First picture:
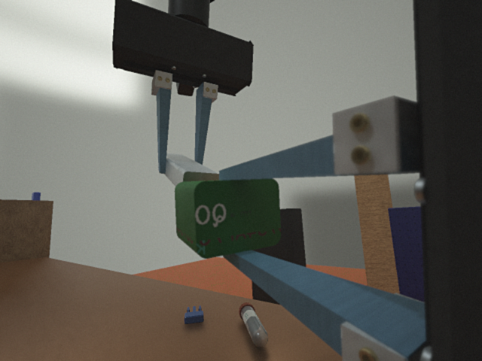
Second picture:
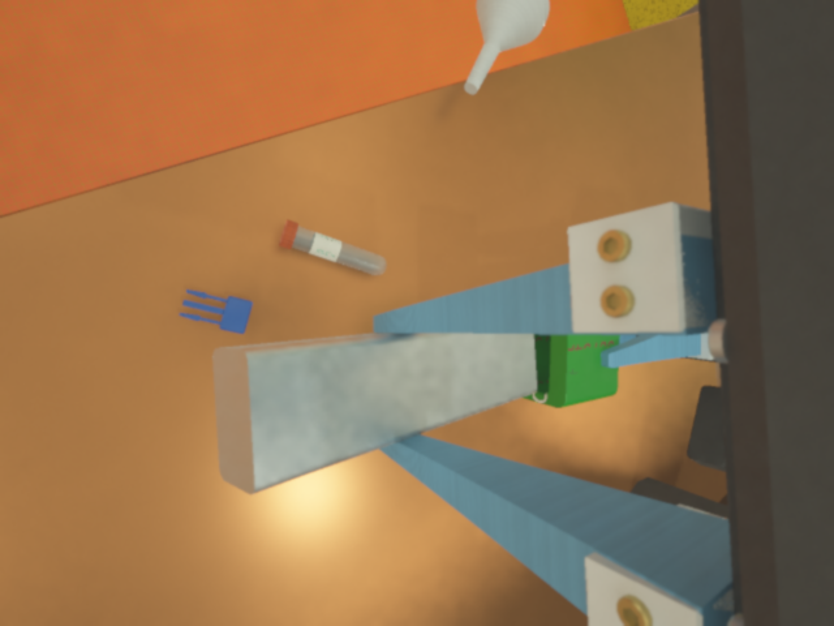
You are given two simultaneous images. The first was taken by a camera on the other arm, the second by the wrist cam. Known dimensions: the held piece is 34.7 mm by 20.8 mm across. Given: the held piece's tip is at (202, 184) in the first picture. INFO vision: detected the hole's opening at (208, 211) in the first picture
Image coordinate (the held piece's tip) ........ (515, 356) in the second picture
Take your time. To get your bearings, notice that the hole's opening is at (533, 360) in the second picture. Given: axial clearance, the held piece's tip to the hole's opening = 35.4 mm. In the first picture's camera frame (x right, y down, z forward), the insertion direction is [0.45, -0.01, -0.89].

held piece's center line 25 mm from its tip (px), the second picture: (485, 362)
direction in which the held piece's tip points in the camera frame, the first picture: [0.45, 0.22, -0.87]
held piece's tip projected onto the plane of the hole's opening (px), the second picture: (562, 350)
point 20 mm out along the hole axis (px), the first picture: (199, 209)

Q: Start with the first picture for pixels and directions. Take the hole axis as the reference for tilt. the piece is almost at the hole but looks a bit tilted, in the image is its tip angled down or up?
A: its tip is angled down.

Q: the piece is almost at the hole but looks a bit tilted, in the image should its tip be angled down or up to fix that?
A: its tip should be angled up.

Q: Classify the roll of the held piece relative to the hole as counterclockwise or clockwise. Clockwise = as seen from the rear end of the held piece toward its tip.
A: counterclockwise
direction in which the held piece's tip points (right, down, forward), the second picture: [0.69, -0.04, 0.73]
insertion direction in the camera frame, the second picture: [0.84, -0.03, 0.55]
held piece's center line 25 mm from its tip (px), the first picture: (194, 178)

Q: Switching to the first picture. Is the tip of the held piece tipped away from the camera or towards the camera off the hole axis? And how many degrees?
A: 3° away
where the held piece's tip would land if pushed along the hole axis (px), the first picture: (217, 184)

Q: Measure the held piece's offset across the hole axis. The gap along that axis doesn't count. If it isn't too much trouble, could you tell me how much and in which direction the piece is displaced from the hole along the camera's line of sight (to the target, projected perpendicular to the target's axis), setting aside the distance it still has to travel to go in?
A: 3.7 mm away from the camera

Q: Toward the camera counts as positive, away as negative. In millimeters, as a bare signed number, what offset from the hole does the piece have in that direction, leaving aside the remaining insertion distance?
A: -3.7

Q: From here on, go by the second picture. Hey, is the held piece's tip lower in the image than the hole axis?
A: no

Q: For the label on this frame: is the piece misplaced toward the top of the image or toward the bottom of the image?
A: Top
